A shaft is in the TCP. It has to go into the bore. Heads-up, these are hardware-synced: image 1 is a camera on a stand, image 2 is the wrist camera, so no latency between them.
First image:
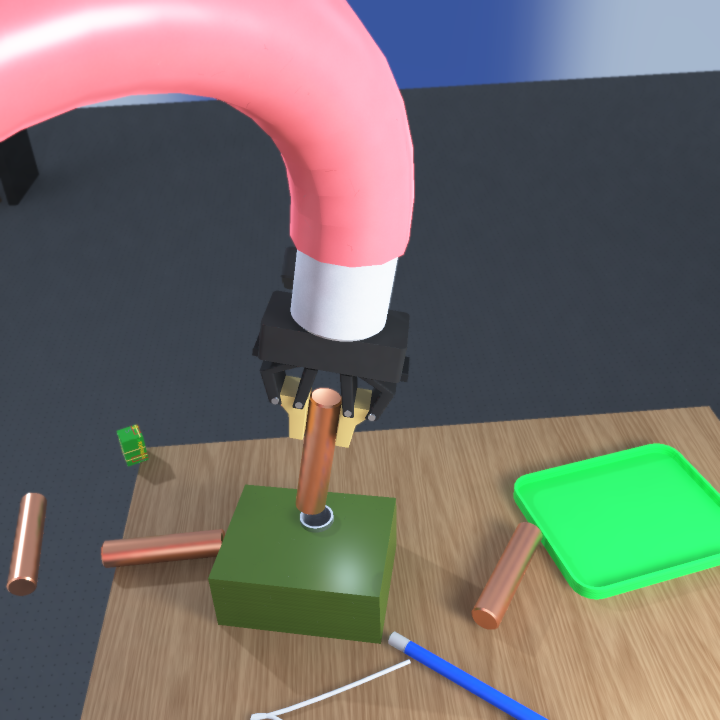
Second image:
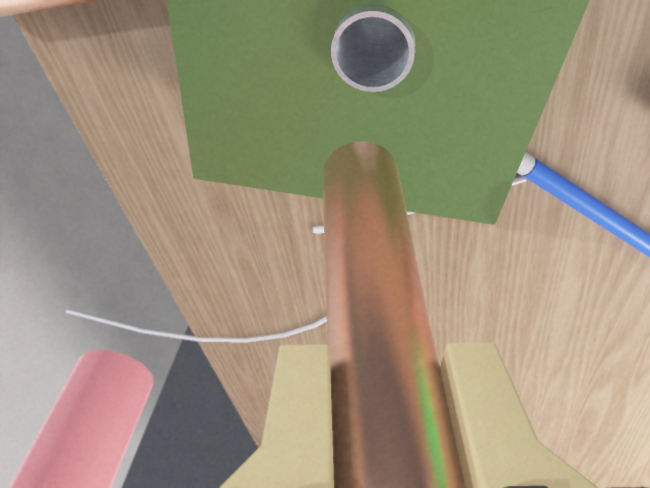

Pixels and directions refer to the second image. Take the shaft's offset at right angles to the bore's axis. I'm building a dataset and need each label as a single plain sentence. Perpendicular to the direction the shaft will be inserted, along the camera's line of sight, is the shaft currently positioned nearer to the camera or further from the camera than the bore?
It is positioned further from the camera.

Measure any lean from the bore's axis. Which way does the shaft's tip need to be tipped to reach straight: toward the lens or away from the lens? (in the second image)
Toward the lens, by 4°.

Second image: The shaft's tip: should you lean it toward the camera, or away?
toward

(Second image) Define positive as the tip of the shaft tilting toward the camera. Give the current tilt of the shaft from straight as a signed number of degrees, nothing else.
-4

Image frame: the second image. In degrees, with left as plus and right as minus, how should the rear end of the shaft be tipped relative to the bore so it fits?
+10°

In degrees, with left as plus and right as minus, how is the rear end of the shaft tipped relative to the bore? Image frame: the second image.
-10°

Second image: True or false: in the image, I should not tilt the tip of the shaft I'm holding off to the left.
True
